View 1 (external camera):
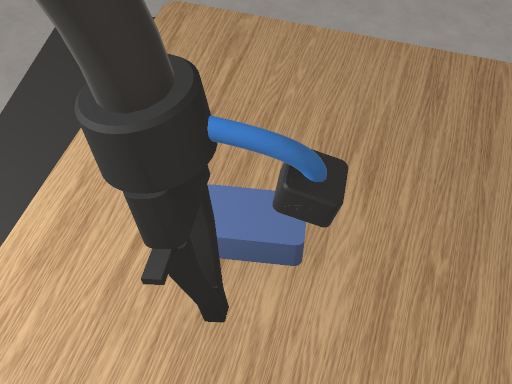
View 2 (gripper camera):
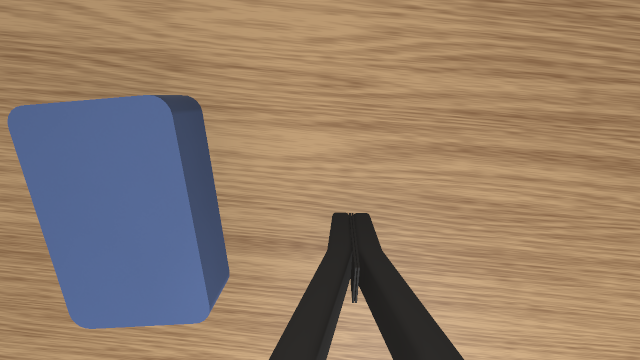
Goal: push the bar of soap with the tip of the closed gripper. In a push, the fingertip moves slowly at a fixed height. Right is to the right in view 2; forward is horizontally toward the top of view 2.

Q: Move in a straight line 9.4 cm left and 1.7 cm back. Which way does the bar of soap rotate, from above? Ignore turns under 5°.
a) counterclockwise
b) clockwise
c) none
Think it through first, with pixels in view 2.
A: The push goes from (350, 228) to (131, 262).
In view 2, it goes mostly left.
The center of mass is at (136, 211). Projected to the push's height, it's at (146, 205).
The push's line passes below the center of mass.
Pushing left, below the center of mass, turns it clockwise.
Answer: b
